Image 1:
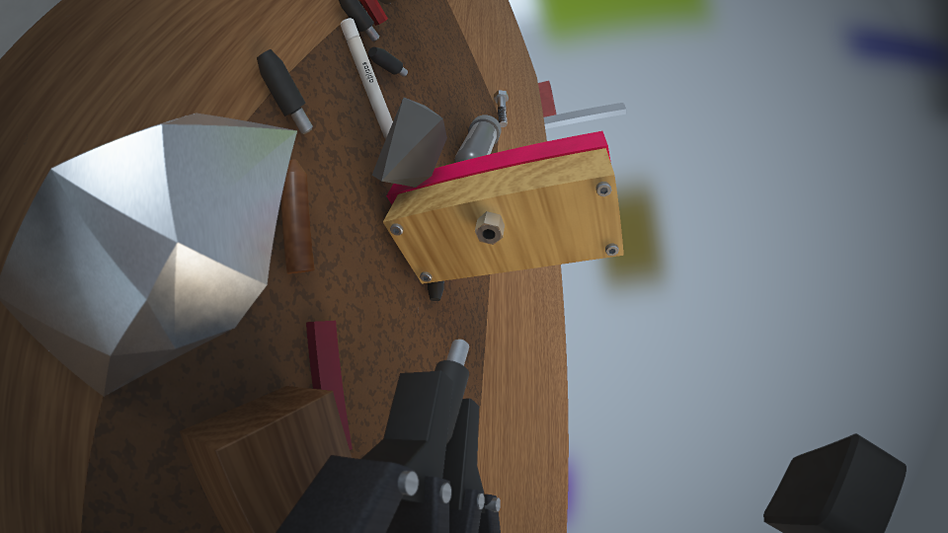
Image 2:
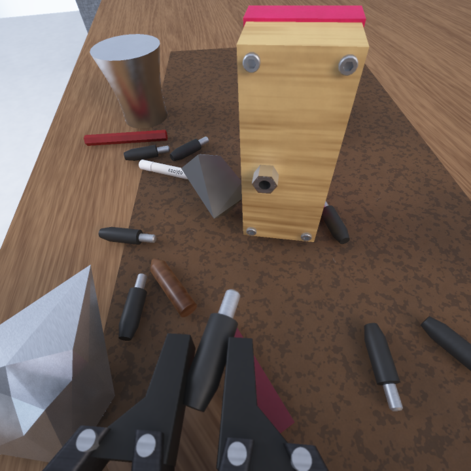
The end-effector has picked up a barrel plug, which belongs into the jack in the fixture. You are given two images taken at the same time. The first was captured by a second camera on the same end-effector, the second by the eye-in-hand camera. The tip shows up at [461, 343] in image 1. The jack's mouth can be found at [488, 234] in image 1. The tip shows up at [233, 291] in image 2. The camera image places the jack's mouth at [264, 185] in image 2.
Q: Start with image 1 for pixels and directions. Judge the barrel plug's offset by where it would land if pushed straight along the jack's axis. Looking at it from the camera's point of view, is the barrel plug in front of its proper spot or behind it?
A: front
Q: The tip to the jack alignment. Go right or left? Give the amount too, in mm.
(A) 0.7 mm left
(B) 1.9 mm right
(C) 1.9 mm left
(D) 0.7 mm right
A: B
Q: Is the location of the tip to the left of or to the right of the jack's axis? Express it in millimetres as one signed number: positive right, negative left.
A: -1.9
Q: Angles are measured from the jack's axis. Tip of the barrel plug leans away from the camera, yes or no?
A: Yes
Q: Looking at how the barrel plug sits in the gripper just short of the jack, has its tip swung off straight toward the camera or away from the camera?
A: Its tip has swung 7° away from the camera.
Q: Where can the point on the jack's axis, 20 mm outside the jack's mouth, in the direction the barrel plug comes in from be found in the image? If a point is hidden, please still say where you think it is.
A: [482, 266]
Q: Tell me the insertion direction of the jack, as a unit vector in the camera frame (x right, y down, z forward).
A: [0.15, -0.71, 0.69]
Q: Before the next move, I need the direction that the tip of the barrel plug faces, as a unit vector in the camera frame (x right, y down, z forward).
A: [0.21, -0.60, 0.77]
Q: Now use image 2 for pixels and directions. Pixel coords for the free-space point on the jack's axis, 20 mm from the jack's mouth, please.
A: [260, 215]
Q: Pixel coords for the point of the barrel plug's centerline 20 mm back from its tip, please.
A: [215, 345]
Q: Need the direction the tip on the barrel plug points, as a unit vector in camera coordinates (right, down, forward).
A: [0.30, -0.77, 0.57]
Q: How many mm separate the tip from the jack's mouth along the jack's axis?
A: 59.2 mm
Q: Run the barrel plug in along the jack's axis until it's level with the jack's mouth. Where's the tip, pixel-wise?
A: [253, 183]
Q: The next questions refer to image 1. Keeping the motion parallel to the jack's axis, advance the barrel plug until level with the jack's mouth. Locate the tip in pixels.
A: [486, 224]
